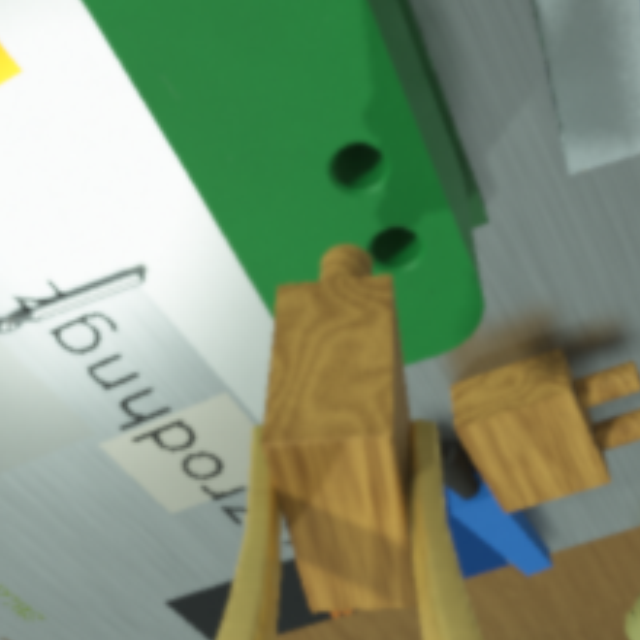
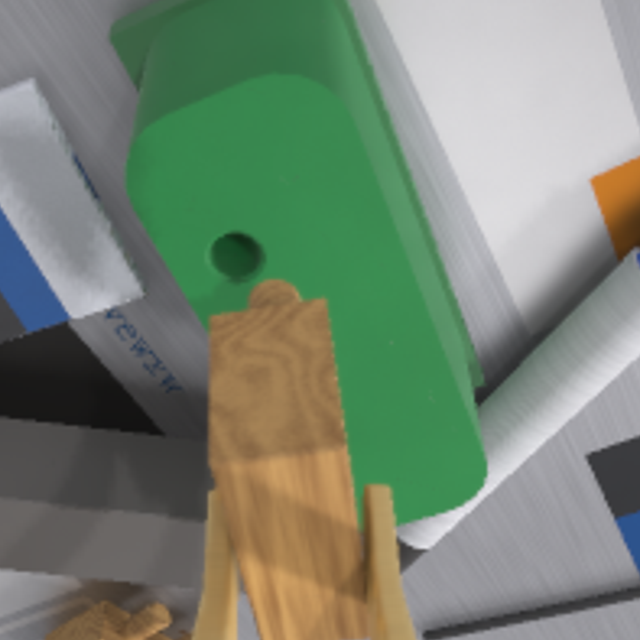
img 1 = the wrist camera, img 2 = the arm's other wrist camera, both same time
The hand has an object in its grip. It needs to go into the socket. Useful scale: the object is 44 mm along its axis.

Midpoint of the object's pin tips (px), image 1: [354, 305]
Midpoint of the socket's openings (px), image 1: [378, 210]
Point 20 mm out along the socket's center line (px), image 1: [383, 287]
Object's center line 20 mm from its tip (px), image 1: [351, 398]
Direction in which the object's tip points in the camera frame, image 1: [0.04, -0.75, 0.66]
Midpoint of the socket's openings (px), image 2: [256, 297]
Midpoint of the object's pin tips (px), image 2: [282, 345]
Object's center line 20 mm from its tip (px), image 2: [289, 431]
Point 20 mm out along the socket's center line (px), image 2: [255, 373]
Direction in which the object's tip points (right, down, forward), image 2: [-0.04, -0.72, 0.69]
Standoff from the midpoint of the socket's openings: 18.8 mm
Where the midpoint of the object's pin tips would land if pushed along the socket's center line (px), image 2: [281, 274]
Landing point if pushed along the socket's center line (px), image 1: [351, 234]

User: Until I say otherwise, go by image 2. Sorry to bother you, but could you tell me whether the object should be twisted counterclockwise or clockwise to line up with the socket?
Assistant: Counterclockwise

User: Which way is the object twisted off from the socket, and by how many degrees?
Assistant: Clockwise, 14°

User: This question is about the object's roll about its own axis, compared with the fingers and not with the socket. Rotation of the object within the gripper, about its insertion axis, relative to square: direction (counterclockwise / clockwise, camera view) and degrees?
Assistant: counterclockwise, 7°

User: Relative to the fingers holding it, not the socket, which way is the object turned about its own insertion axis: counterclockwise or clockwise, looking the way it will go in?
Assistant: Counterclockwise

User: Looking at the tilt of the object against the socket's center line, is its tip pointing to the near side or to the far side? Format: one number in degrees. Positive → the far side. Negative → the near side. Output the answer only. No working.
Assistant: 1

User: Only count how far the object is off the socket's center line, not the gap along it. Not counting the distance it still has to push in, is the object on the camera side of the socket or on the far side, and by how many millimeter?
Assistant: On the camera side, 4.7 mm.

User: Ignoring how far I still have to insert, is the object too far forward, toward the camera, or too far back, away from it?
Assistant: It's too far forward.

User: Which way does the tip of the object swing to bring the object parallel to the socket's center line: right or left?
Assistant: Right

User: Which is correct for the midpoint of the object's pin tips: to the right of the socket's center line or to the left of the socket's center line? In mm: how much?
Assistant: 4.2 mm right

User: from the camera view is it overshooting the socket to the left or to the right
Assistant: to the right

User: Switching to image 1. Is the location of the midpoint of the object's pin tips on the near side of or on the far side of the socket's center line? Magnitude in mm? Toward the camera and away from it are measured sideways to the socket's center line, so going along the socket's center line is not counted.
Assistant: 4.3 mm to the far side

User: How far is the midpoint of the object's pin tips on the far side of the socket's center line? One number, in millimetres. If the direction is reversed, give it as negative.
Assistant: 4.3

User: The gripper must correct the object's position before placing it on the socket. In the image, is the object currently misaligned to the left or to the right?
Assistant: To the left

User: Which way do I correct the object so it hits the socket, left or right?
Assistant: right
